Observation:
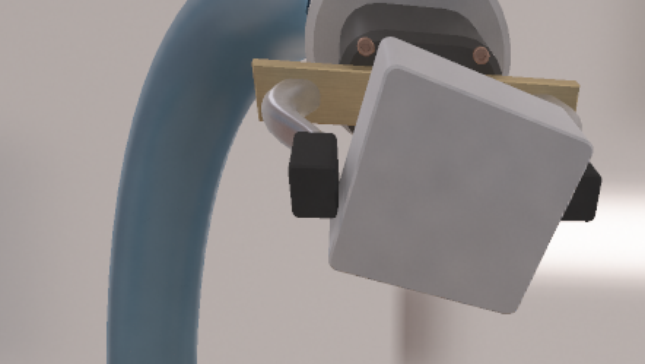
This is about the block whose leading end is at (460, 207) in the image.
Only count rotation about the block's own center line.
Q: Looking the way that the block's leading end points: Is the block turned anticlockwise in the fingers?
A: Yes

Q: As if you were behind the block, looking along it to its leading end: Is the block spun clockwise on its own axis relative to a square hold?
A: No

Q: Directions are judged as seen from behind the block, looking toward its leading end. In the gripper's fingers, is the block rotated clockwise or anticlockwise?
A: Anticlockwise
